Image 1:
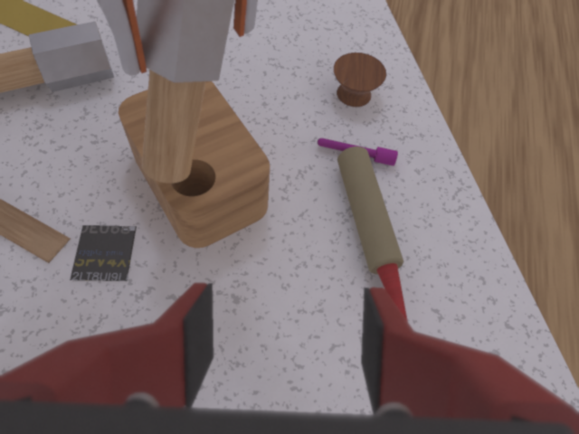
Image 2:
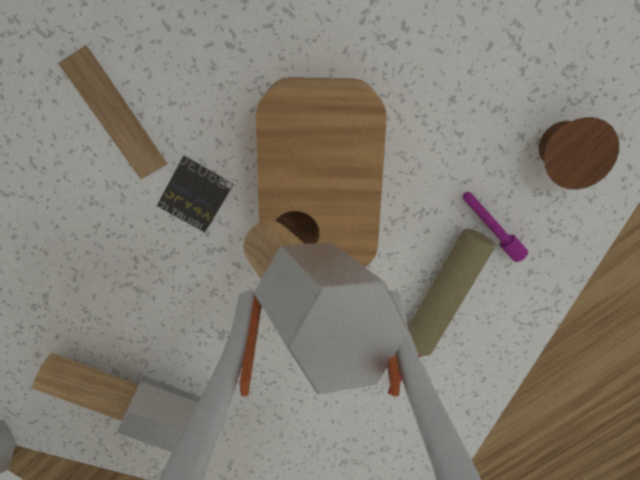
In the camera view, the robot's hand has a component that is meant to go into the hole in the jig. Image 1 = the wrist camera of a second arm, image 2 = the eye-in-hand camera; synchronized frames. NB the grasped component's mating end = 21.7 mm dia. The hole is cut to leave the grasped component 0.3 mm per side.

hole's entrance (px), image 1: (193, 177)
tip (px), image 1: (166, 167)
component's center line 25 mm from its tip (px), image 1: (172, 121)
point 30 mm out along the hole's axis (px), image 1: (185, 138)
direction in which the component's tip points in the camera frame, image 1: [-0.27, 0.70, 0.67]
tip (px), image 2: (268, 245)
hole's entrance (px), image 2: (295, 233)
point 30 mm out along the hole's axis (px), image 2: (292, 261)
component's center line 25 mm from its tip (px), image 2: (283, 262)
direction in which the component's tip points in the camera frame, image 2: [-0.33, -0.26, 0.91]
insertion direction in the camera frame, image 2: [0.00, -0.39, 0.92]
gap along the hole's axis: 15.3 mm
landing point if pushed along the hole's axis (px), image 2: (271, 231)
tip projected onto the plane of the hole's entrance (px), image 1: (171, 185)
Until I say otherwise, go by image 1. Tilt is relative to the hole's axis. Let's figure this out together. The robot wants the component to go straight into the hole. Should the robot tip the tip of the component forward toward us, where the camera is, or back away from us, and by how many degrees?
Back away from us, 12 degrees.
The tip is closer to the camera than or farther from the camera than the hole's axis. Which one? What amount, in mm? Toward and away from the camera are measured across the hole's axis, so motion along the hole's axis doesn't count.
2.2 mm closer
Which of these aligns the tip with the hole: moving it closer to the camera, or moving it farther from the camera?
farther
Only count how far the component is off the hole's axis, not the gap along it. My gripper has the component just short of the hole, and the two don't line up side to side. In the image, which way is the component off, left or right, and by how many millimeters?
Left, 11.0 mm
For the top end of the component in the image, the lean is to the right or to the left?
right
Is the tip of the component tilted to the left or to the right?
The tip is tilted to the left.
